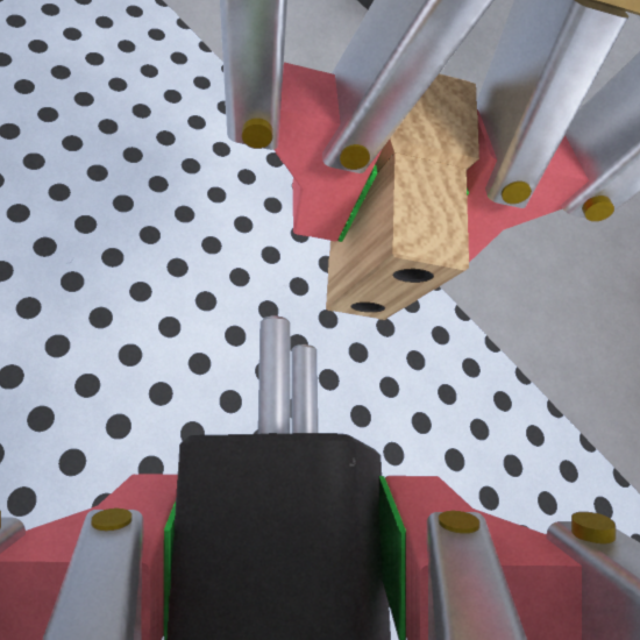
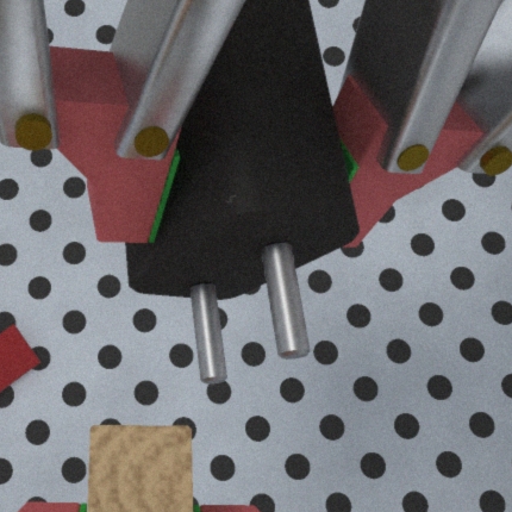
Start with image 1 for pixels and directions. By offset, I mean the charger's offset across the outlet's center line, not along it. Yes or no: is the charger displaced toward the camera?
Yes
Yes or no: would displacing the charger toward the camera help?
No
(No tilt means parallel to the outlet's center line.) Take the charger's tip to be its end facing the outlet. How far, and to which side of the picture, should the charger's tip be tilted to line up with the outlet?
5° to the right
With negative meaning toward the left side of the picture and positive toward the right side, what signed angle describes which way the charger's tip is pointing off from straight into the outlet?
-5°
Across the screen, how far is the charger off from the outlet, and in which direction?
15.5 mm to the left
